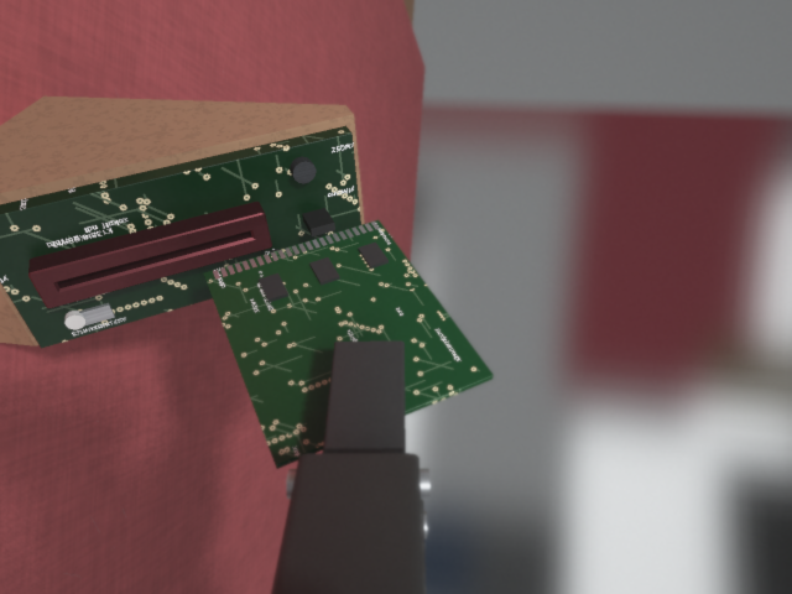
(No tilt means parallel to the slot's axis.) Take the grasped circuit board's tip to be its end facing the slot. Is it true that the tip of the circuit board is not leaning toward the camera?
No

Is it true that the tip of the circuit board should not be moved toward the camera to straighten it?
Yes

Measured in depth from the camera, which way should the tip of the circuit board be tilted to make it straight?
Away from the camera

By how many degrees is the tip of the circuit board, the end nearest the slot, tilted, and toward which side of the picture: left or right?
2° to the left

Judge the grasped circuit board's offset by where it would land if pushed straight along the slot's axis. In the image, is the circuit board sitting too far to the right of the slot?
Yes

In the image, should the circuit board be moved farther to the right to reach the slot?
No
